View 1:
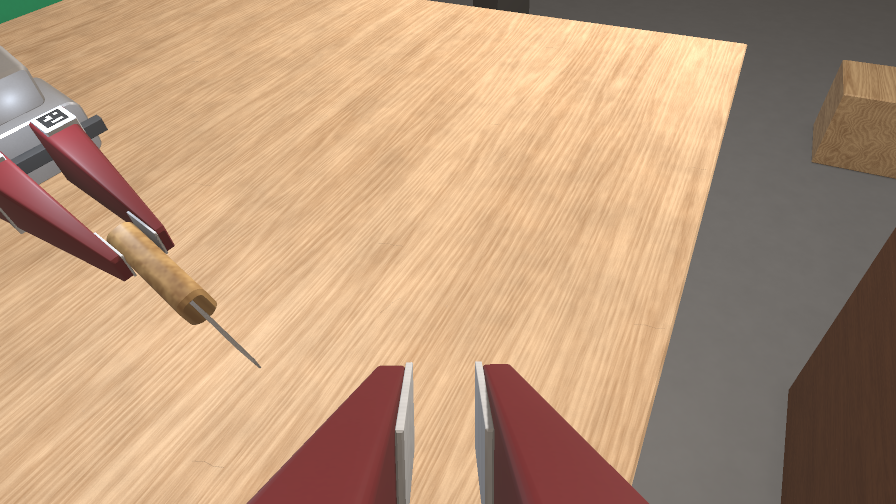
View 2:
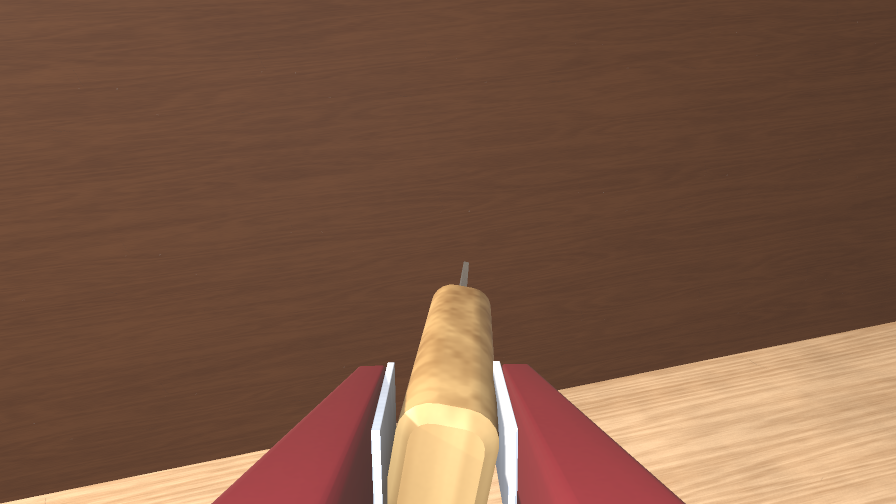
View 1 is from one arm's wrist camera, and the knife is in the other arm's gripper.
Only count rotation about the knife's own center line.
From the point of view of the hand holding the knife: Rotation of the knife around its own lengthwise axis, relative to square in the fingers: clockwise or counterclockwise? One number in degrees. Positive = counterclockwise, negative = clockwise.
-10.4
